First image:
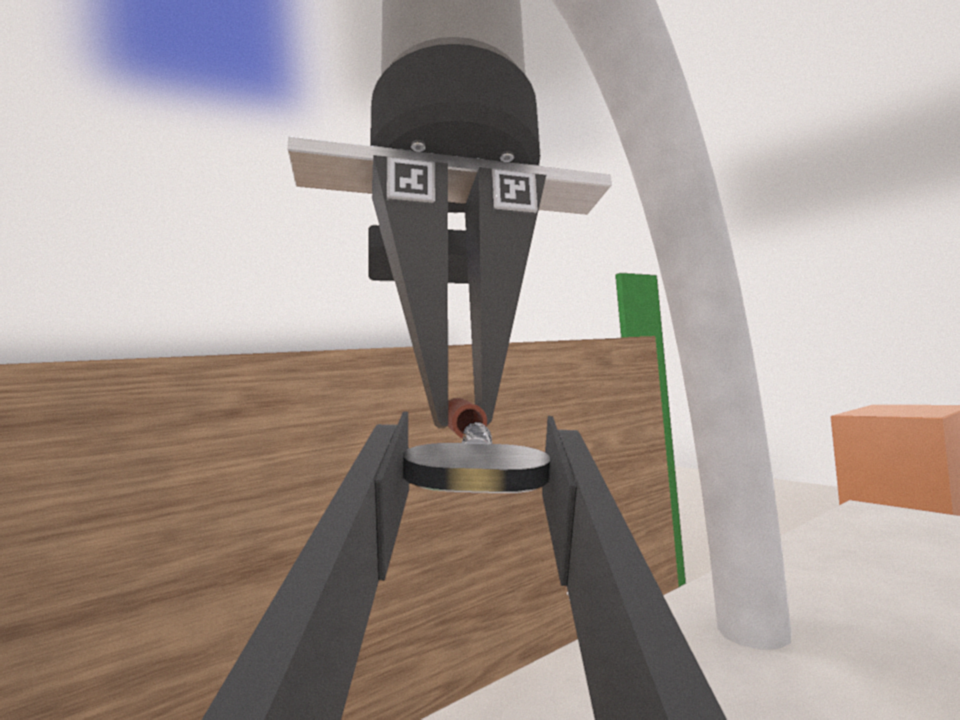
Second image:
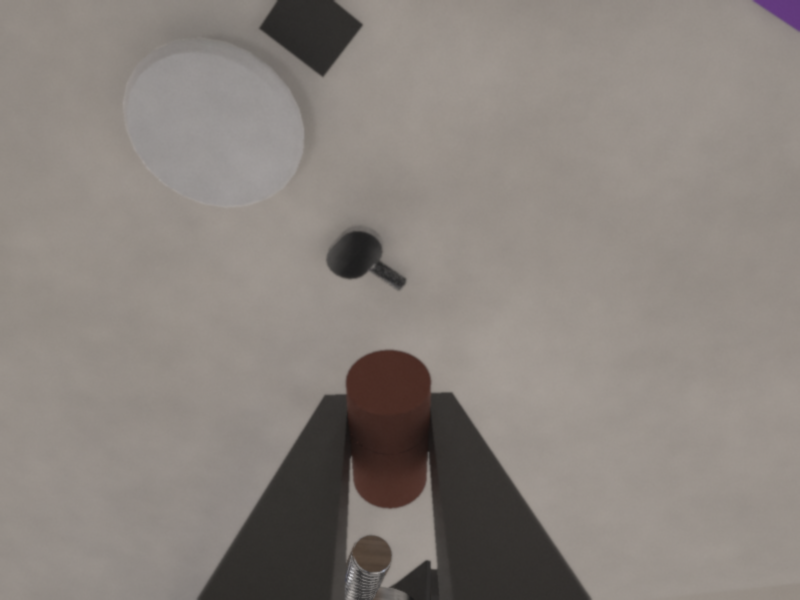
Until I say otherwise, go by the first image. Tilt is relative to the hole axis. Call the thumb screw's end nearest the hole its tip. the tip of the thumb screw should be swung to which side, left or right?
left

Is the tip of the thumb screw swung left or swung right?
It's swung right.

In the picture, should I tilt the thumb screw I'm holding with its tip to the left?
Yes

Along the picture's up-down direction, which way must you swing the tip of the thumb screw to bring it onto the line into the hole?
Downward

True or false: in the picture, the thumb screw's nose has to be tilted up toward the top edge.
False

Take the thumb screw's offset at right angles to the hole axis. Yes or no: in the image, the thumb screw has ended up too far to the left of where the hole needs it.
Yes
